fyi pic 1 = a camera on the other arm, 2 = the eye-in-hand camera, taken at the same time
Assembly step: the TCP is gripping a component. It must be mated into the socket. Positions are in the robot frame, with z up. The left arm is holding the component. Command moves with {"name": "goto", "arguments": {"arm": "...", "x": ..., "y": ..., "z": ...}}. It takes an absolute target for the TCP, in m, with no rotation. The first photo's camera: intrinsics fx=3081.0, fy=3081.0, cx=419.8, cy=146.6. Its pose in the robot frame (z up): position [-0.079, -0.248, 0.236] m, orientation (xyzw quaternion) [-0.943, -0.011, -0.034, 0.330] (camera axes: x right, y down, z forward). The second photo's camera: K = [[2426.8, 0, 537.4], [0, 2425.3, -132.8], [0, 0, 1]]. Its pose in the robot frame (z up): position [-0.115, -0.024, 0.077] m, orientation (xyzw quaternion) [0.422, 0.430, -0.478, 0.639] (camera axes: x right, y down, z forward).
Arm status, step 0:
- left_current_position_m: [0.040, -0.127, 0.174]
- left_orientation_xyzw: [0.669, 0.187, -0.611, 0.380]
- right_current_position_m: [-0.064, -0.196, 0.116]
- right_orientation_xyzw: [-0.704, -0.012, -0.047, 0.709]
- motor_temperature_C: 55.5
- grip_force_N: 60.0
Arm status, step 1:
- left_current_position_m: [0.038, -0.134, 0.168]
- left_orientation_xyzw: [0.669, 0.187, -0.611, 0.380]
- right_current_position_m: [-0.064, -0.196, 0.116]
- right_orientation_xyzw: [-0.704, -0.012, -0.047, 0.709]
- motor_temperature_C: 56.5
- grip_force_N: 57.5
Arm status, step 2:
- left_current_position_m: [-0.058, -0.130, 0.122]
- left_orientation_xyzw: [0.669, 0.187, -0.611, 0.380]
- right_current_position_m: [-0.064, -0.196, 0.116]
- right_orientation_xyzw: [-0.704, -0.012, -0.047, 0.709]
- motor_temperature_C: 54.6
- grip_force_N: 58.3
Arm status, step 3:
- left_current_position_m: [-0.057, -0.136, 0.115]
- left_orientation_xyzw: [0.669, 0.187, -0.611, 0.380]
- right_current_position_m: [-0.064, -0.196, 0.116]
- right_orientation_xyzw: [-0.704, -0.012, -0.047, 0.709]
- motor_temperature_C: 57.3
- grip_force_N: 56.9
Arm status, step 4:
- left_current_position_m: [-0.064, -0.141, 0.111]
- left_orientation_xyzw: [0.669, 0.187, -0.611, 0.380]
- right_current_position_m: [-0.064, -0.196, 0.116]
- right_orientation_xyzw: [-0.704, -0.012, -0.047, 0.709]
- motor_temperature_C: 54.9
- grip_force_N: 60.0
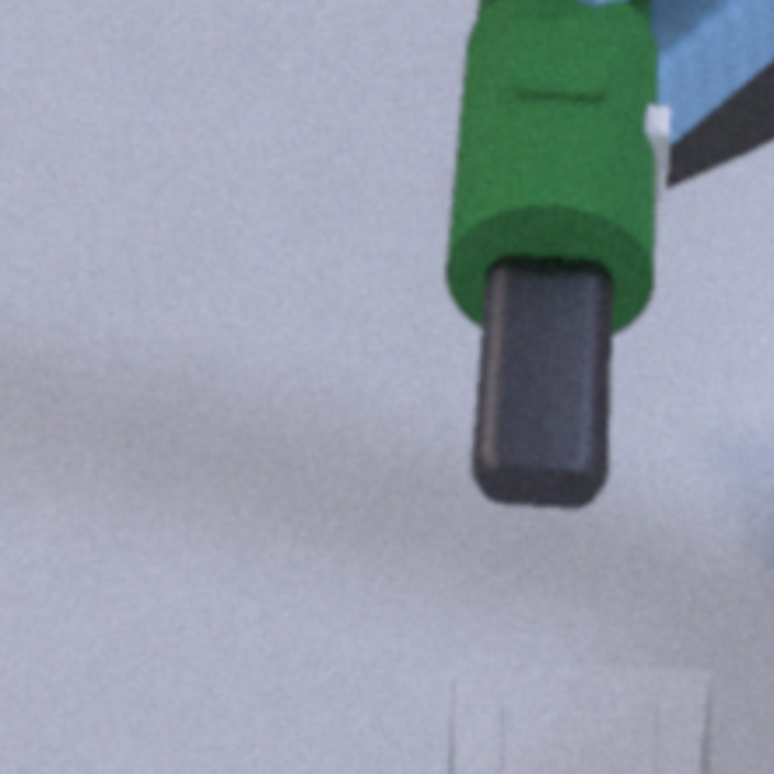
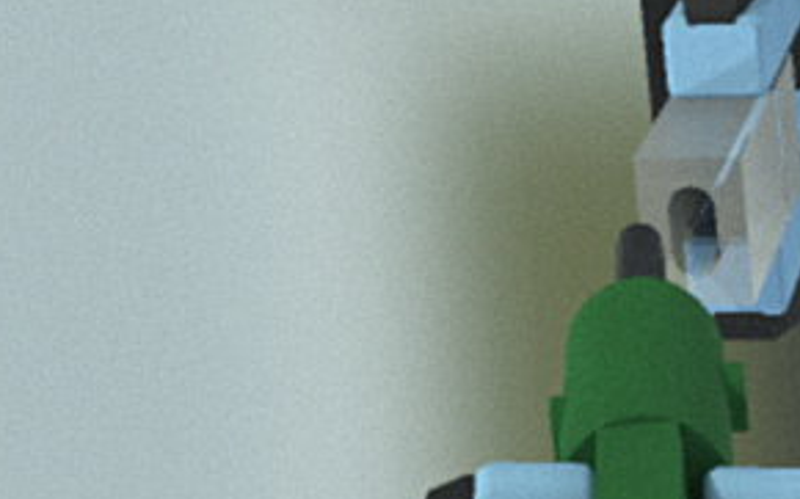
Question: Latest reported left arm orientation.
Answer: [0.669, 0.187, -0.611, 0.380]
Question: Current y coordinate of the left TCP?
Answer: -0.141 m
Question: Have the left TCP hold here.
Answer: {"name": "goto", "arguments": {"arm": "left", "x": -0.064, "y": -0.141, "z": 0.111}}
